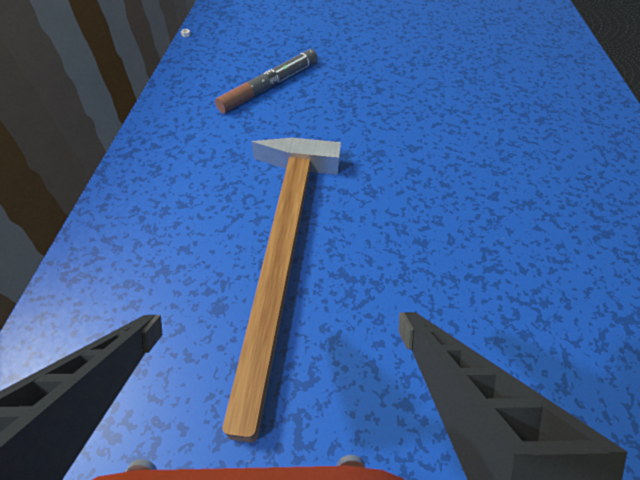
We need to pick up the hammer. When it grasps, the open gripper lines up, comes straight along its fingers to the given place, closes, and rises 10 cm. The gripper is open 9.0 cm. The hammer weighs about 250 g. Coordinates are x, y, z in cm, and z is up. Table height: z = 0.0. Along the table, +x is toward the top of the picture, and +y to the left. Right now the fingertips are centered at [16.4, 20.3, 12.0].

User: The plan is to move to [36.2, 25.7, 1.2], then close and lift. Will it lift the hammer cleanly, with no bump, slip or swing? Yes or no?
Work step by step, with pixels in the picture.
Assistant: Open fingertips: [187, 171] and [290, 171]
Their height above the table: 1.2 cm
Way in: a finger hits the hammer at [296, 177].
Answer: No

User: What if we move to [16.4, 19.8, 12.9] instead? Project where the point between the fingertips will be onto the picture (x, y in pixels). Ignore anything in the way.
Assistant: [294, 312]

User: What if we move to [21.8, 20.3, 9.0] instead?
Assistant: [290, 254]
